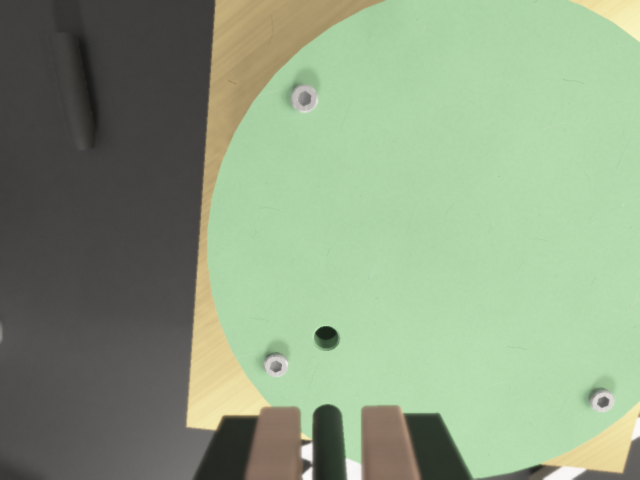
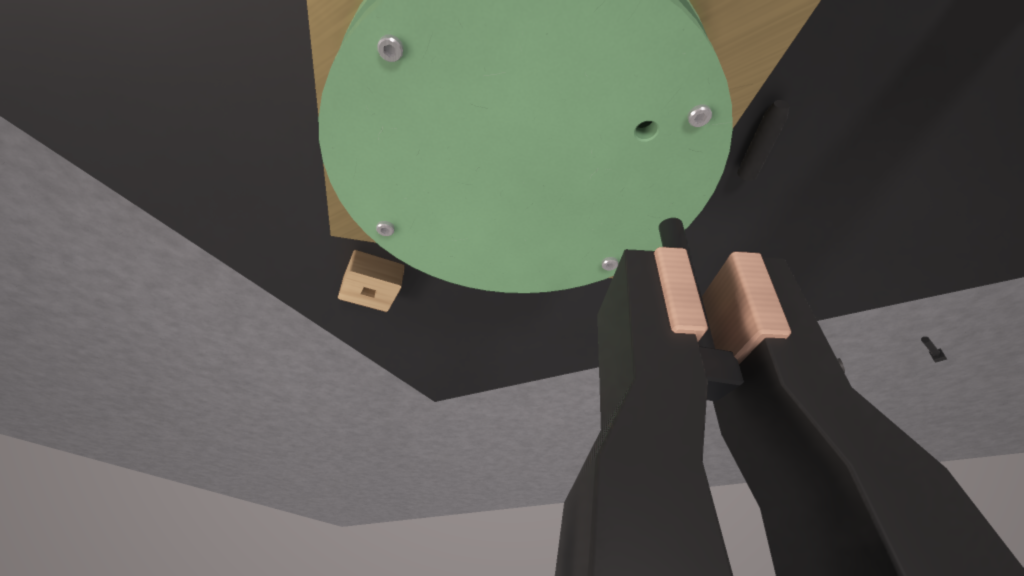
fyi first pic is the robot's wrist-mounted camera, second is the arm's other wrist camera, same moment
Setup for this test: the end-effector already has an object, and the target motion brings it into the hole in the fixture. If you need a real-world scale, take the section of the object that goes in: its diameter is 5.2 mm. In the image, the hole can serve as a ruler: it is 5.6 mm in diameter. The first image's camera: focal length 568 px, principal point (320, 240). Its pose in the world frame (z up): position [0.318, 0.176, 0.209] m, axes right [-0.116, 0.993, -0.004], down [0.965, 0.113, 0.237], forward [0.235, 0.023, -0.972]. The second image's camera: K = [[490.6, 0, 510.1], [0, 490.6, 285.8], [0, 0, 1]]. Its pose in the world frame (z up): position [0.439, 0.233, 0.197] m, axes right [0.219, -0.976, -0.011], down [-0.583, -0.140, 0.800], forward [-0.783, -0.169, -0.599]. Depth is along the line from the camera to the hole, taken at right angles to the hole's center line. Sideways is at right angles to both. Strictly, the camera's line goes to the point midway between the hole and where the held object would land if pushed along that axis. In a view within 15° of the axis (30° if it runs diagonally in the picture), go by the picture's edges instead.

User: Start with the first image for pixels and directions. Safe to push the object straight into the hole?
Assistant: Yes. It's lined up and straight, so push it straight in.
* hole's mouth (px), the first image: (326, 338)
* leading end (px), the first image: (327, 417)
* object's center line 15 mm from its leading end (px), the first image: (329, 473)
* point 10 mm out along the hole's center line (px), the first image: (326, 357)
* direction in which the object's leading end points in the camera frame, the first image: [-0.01, -0.23, 0.97]
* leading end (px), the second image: (670, 225)
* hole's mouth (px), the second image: (646, 131)
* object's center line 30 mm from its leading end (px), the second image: (698, 345)
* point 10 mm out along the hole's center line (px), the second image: (652, 155)
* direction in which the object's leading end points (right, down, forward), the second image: [0.02, -0.80, 0.60]
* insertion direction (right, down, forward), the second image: [0.01, -0.80, 0.60]
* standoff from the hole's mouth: 33.9 mm
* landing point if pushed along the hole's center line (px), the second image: (646, 131)
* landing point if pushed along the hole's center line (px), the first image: (326, 337)
